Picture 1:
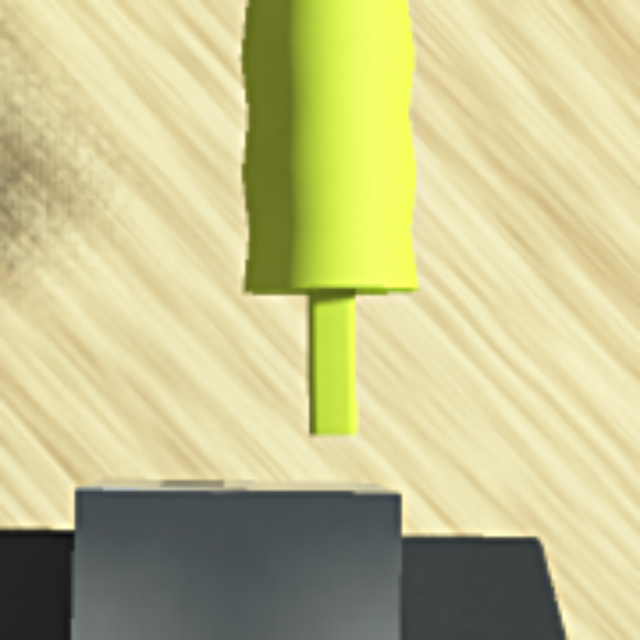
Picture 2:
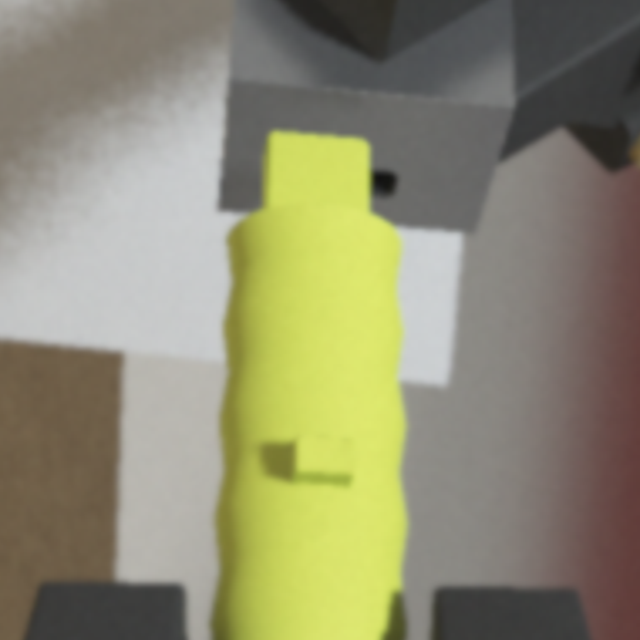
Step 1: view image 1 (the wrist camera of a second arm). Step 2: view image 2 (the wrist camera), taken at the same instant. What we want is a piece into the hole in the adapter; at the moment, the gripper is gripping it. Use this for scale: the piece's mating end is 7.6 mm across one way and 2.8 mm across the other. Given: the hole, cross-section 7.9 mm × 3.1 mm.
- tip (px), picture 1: (332, 434)
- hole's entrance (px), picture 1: (193, 483)
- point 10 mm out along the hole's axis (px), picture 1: (196, 313)
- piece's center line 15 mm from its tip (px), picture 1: (329, 187)
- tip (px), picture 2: (316, 146)
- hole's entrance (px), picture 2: (343, 180)
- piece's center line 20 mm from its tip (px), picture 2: (312, 384)
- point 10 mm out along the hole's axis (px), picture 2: (339, 287)
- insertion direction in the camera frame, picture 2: [0.03, -0.85, 0.53]
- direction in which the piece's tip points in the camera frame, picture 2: [0.01, -0.86, 0.51]
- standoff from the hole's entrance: 3 mm
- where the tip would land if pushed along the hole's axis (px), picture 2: (317, 113)
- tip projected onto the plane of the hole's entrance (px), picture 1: (331, 484)
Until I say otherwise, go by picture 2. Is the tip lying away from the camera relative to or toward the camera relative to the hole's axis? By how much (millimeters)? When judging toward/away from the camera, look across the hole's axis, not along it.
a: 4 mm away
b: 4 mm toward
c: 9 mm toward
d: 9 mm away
c
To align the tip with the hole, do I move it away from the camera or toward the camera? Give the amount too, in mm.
9 mm away
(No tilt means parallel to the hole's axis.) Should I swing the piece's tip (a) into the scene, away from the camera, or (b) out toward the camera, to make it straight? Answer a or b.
a
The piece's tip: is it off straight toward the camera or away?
Toward, by 2°.
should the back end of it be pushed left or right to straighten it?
left
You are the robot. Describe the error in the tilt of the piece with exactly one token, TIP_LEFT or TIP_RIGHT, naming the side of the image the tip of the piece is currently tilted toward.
TIP_LEFT
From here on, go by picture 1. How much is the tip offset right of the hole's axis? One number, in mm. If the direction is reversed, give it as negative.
8
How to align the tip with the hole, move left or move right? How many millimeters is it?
8 mm left
